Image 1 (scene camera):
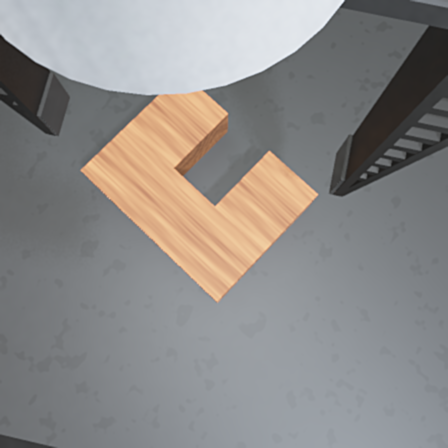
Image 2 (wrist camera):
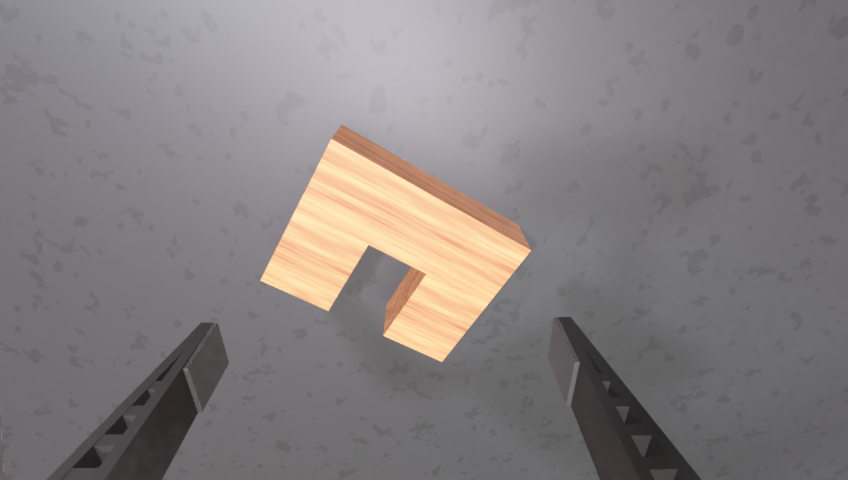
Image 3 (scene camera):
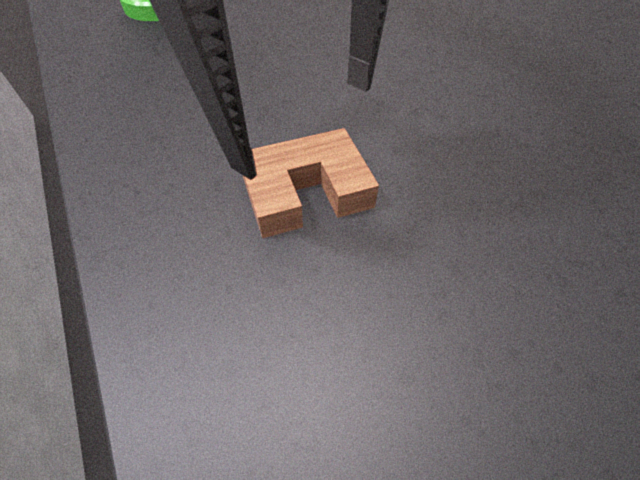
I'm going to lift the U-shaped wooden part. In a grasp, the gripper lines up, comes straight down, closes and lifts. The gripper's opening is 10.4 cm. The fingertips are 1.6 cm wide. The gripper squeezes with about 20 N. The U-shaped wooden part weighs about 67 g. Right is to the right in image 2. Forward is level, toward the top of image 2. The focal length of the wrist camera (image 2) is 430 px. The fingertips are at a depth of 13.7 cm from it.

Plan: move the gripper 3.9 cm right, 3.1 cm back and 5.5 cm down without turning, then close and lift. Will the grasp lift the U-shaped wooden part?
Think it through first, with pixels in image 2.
Open fingertips: (370, 315) and (592, 312)
Their height above the table: 0.8 cm
Way in: clear.
The fingers overlap it by 1.5 cm from their tips.
Width at the pads: 3.1 cm
Once gripped, the pads press on it about 5° from head-on.
Weight: about 67 g
Center of mass: (398, 246), 4.0 cm horizontally from the middle of where it's gripped
The pads can hold that.
Answer: Yes

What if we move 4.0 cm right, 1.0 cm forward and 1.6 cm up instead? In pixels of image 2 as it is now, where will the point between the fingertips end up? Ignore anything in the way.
(528, 349)
